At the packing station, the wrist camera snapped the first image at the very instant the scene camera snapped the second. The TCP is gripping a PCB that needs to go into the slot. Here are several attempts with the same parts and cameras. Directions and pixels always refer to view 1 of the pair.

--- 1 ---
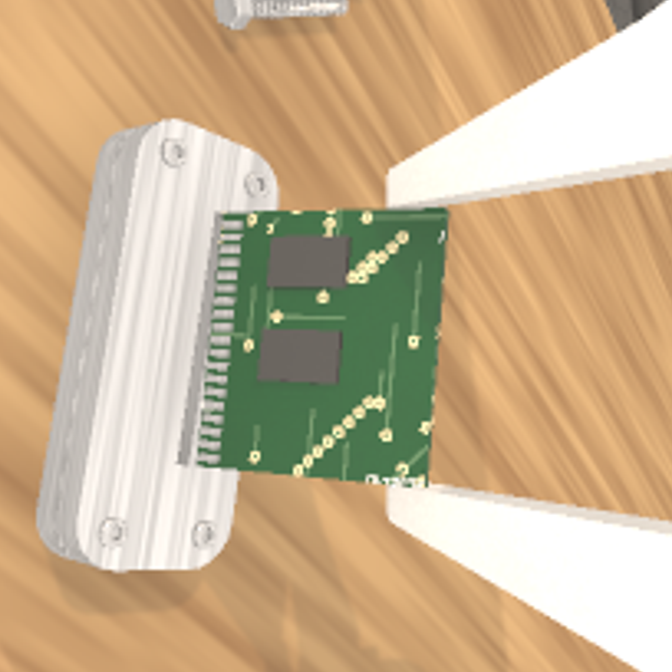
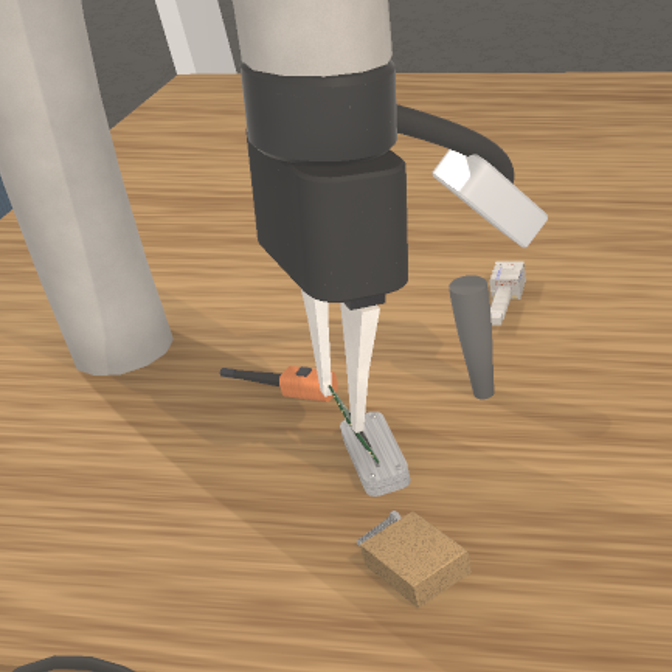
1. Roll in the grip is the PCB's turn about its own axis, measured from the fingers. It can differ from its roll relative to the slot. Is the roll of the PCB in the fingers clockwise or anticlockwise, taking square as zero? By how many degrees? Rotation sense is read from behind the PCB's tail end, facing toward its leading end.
Clockwise, 7.2°
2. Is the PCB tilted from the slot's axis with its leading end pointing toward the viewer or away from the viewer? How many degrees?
Toward, 17.9°
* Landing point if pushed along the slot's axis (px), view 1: x=202, y=337
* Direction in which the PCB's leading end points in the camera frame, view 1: [-0.93, -0.03, 0.36]

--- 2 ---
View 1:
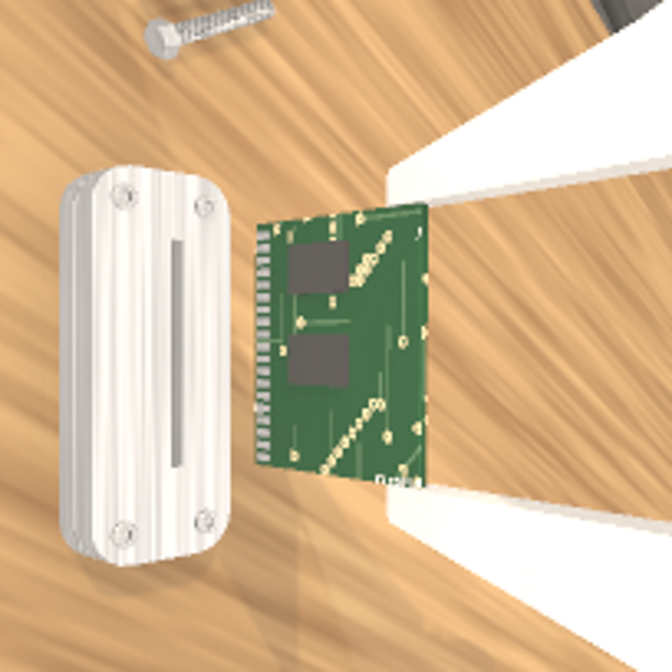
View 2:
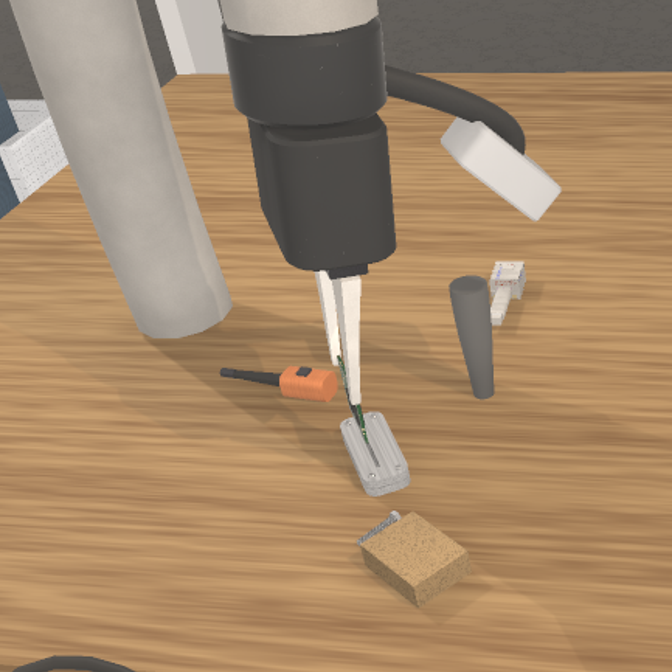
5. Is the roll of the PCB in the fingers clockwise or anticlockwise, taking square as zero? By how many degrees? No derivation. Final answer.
0.0°
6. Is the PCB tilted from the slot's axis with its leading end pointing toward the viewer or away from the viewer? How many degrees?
0.0°
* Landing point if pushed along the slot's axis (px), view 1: x=193, y=344
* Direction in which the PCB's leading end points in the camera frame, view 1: [-0.74, 0.00, 0.67]

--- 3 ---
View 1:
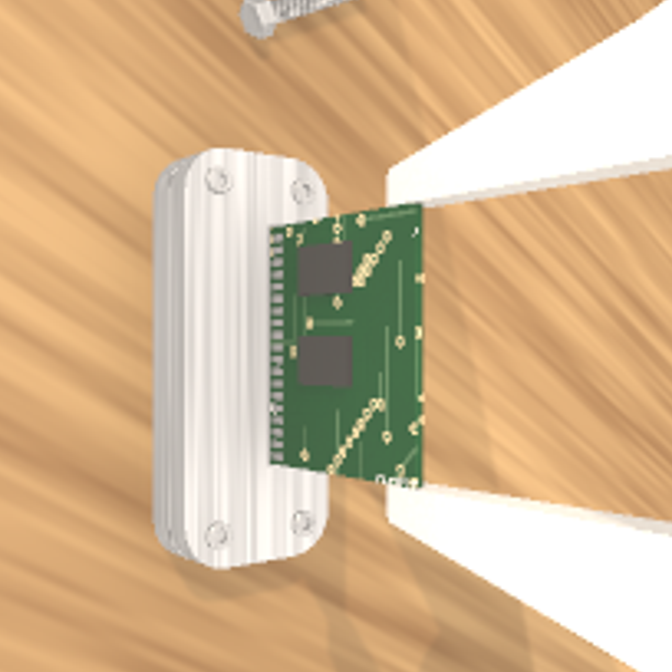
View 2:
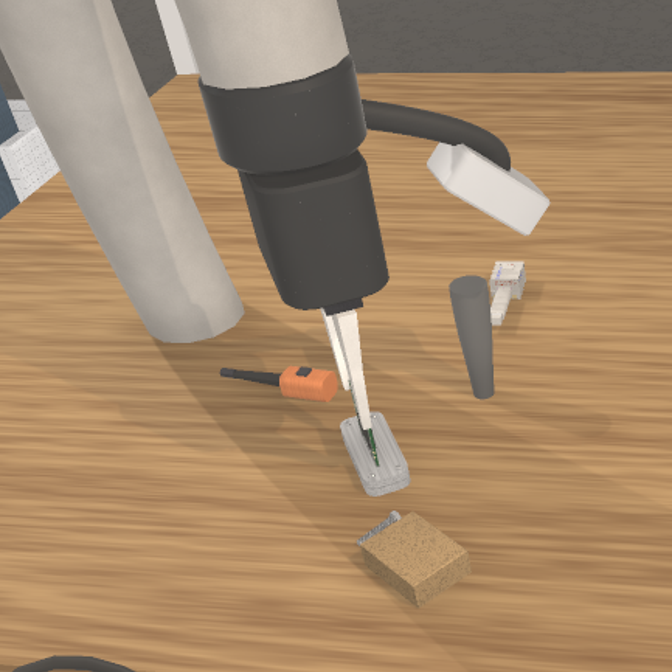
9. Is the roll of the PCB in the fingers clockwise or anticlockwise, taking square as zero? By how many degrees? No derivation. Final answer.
0.0°
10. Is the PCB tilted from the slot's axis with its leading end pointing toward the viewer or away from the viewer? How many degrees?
0.0°
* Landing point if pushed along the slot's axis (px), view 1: x=273, y=345
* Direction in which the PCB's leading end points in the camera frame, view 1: [-0.67, 0.00, 0.74]

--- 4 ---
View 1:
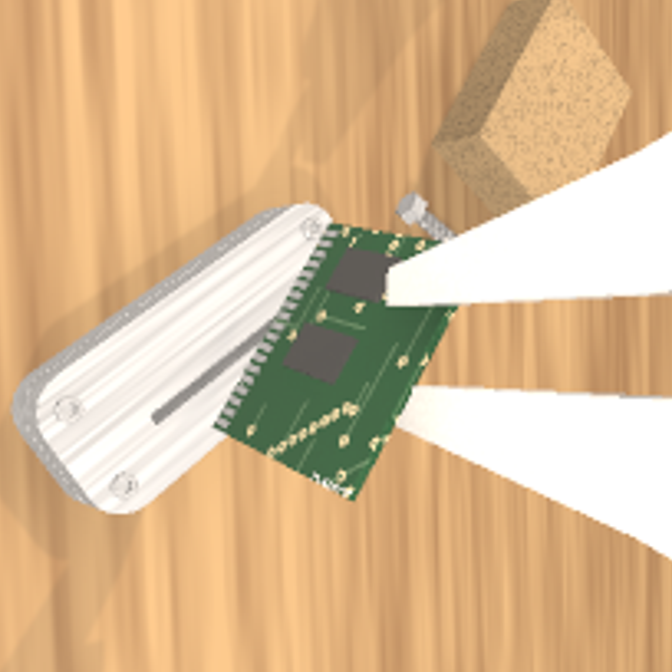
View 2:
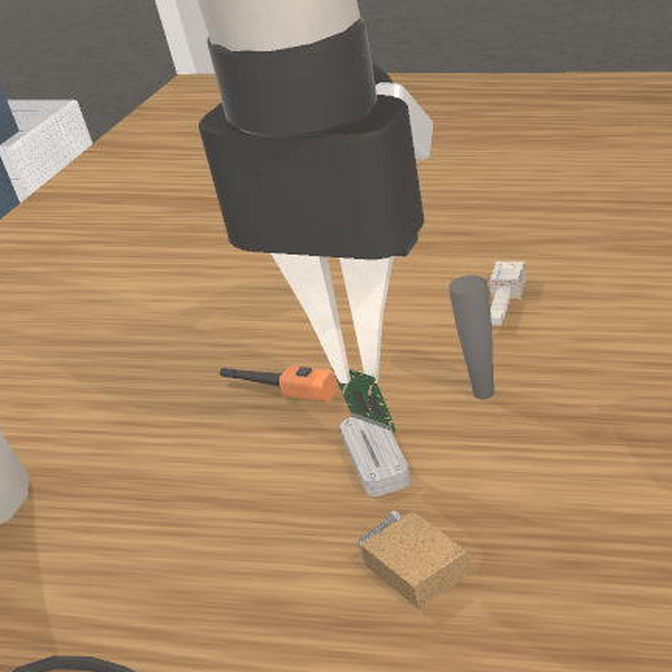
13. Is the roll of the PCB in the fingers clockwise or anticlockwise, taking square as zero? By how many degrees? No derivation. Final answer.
Clockwise, 27.9°
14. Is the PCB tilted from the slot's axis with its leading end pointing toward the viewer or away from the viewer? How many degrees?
Away, 0.3°
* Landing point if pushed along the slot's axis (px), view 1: x=224, y=324
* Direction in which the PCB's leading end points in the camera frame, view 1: [-0.66, -0.19, 0.72]

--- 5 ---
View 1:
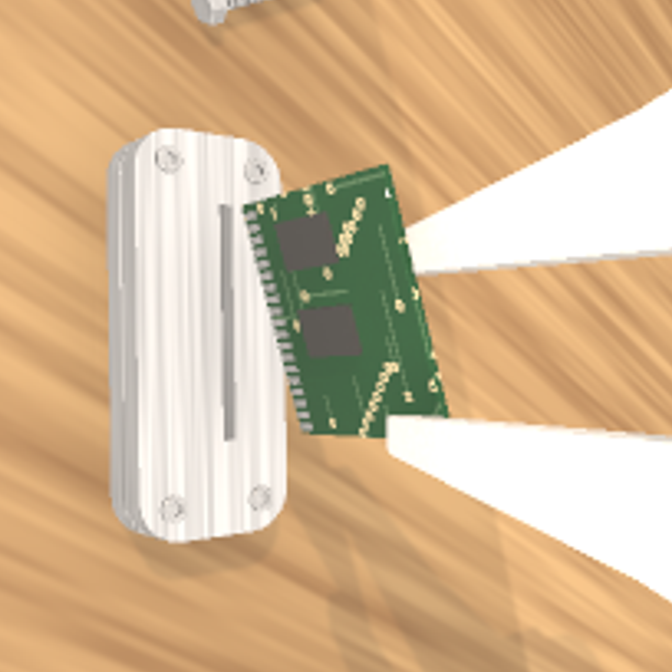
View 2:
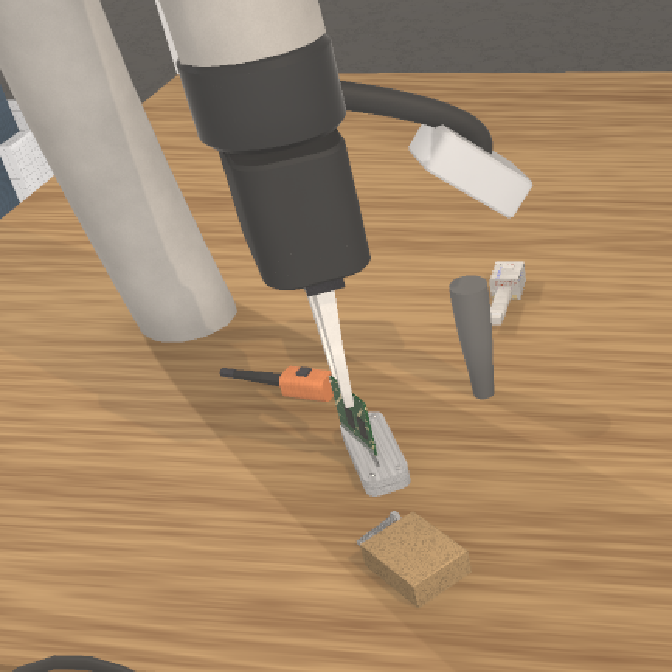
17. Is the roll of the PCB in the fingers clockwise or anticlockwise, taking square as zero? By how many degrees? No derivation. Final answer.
Anticlockwise, 16.1°
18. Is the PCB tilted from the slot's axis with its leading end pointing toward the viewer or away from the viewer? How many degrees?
0.0°
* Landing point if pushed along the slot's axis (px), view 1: x=253, y=323
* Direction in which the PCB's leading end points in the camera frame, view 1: [-0.66, 0.04, 0.75]
